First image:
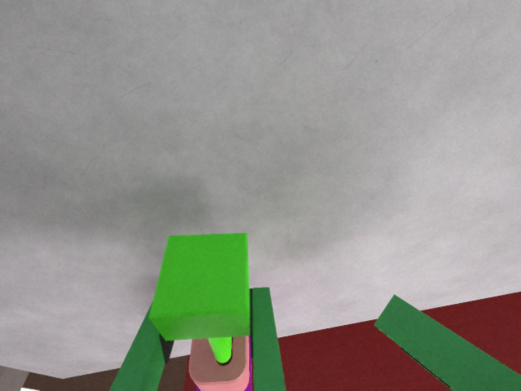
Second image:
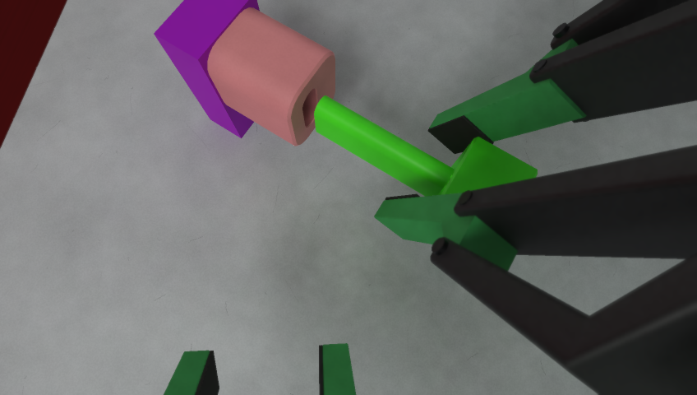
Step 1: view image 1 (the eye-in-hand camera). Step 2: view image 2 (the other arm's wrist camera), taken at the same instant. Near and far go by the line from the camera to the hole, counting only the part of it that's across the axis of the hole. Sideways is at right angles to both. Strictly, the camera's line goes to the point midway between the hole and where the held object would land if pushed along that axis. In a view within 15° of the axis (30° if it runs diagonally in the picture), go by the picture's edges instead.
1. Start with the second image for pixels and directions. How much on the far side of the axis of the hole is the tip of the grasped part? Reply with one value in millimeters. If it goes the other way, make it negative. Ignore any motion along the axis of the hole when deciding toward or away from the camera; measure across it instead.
-0.1
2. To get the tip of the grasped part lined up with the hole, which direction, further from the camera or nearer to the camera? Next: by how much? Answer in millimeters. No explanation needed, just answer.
further, 0.1 mm
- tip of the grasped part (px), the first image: (223, 339)
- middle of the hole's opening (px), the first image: (224, 342)
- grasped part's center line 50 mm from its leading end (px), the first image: (214, 307)
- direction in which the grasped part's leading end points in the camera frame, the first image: [-0.01, 0.72, 0.70]
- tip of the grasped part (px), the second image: (321, 114)
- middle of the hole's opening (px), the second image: (311, 108)
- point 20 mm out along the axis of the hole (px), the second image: (349, 131)
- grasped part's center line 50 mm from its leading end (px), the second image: (419, 172)
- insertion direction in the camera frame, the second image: [-0.85, -0.52, 0.14]
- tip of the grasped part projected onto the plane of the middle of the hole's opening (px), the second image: (311, 108)
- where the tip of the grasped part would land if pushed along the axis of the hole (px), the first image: (224, 342)
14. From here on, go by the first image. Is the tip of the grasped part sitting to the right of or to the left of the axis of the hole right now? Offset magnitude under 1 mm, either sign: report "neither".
neither
